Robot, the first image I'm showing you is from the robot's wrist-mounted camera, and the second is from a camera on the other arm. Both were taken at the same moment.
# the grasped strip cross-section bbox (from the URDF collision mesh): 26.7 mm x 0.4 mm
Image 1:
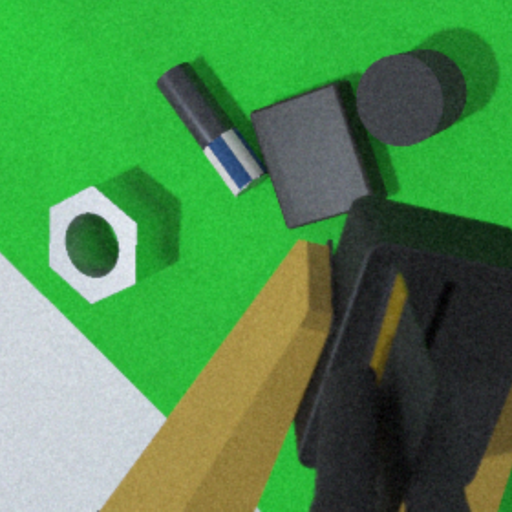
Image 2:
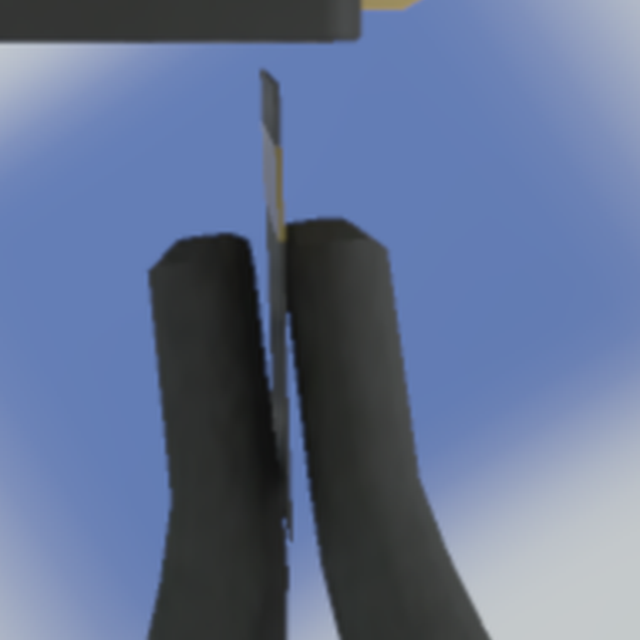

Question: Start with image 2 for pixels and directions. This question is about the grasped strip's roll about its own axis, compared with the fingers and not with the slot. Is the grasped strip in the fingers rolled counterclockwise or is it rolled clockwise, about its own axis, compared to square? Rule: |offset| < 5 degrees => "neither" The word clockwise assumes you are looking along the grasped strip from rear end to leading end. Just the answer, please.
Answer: clockwise

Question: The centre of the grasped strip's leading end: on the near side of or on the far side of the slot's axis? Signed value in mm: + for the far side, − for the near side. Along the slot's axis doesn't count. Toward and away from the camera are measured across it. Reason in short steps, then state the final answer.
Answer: Image 2: leading end at [268, 76], slot at [139, 42]
Image 1: leading end at [369, 344], slot at [419, 366]
Let g be the gap along the axis, d the offset away from image 2's camera, and s the offset to the right in image 2
s ≈ 9.1 mm
In image 2 it looks 2.4 mm out along the axis: 1.0 g + 0.01 d = 2.4
In image 1 it looks -5.0 mm out along the axis: 0.61 g - 0.67 d - 0.43 s = -5.0
Solving: g = 2.4 mm, d = 3.8 mm
Answer: +3.8

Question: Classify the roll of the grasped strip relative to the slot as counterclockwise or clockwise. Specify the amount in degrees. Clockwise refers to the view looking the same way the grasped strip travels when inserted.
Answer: counterclockwise, 2 degrees

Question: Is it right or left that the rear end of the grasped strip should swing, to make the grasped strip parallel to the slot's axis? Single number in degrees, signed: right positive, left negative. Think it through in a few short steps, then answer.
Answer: Leading end at [268, 76]
20 mm back along its center line: [278, 356]
If it were straight, that would be at [268, 357]
The difference has a component of 9.6 px right
At about 14.16 px/mm, that's 9.6 / 14.16 = 0.7 mm
Its rear end leans asin(0.7 / 20) = 2° that way, so its leading end points left
Answer: -2

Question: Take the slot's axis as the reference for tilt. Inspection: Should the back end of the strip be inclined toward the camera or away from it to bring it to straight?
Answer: The back end should be inclined 2° toward the camera.

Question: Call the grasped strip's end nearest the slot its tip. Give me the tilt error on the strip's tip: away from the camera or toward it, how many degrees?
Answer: Toward the camera, 2°

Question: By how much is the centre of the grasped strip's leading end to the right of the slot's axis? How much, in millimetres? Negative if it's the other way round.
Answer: +9.1

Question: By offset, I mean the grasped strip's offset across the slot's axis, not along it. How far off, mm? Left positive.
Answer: -9.1 mm
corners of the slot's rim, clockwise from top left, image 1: [446, 282], [455, 284], [395, 445], [386, 443]
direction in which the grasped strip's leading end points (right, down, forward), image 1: [-0.15, -0.26, 0.95]
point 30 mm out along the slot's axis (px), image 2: [138, 475]
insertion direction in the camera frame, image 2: [0.00, -1.00, 0.03]
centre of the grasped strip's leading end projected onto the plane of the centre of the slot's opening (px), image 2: [268, 43]
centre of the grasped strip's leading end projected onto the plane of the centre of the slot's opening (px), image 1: [366, 335]

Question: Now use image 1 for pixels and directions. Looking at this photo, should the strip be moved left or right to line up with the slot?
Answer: It should be moved right.

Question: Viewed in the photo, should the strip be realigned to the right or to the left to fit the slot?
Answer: Right

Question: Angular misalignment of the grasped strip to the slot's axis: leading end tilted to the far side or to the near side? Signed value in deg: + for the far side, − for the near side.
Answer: +2
